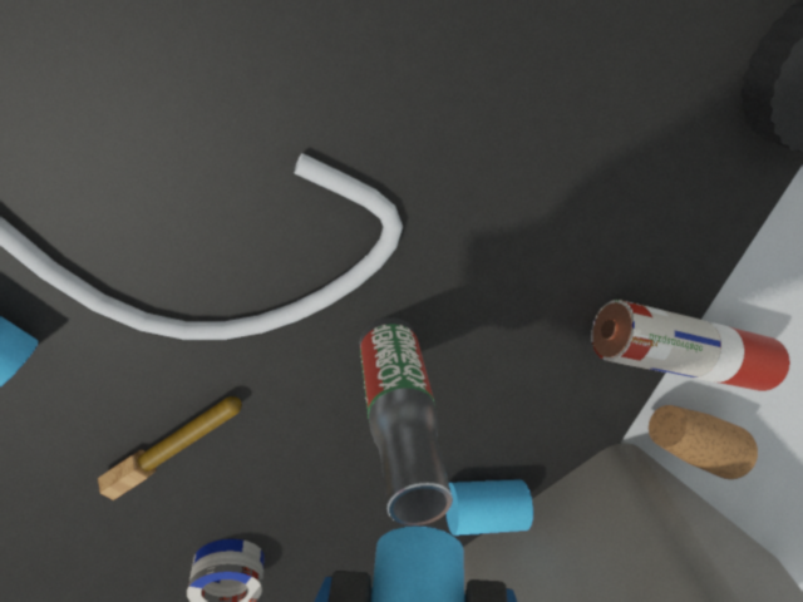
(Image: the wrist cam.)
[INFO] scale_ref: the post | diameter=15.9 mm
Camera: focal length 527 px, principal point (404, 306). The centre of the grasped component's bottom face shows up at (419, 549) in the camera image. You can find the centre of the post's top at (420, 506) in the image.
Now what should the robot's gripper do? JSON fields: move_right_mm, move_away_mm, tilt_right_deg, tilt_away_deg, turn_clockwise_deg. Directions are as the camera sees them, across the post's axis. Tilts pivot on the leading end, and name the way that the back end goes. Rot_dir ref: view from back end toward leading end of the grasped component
{"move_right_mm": 2.0, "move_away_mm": -6.5, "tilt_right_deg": 12, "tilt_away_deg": -2, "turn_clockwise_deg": 0}
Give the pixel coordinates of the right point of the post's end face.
(452, 499)
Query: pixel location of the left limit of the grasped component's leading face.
(377, 549)
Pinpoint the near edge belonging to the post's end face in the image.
(416, 485)
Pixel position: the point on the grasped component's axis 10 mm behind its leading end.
(418, 593)
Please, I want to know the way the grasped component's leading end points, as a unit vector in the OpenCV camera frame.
[0.06, -0.60, 0.79]
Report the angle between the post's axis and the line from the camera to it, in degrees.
55 degrees
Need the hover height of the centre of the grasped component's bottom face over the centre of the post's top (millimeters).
7 mm
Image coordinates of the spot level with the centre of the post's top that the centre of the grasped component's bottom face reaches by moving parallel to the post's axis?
(415, 523)
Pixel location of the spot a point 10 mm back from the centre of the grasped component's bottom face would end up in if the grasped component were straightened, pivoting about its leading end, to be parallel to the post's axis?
(427, 591)
